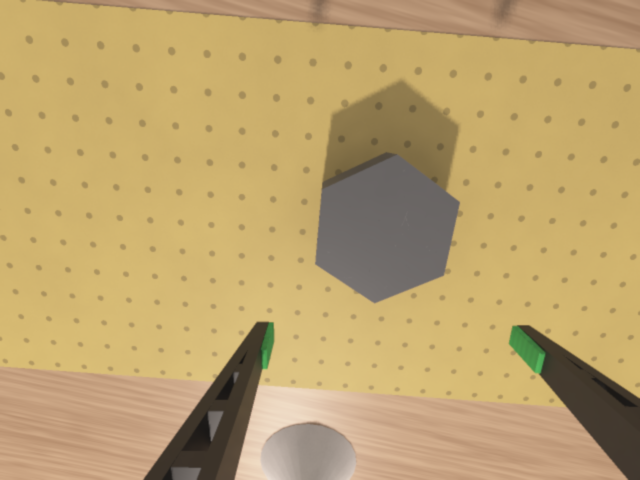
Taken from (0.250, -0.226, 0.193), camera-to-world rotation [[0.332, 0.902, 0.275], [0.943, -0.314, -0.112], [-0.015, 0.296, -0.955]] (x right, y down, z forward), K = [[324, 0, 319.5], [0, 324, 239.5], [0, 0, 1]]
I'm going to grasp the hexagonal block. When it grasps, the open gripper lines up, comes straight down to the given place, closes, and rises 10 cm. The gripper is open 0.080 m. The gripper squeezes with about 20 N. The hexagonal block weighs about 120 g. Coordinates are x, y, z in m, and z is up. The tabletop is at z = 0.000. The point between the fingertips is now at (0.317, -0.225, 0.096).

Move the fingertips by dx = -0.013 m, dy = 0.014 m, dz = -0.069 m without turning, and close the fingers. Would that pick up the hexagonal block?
Yes

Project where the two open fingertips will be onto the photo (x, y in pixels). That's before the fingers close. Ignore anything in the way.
(308, 230) and (460, 232)

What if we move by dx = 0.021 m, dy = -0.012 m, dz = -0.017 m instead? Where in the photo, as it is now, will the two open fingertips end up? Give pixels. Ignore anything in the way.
(273, 358) and (467, 361)

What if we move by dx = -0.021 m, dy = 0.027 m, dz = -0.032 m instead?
(328, 226) and (524, 228)
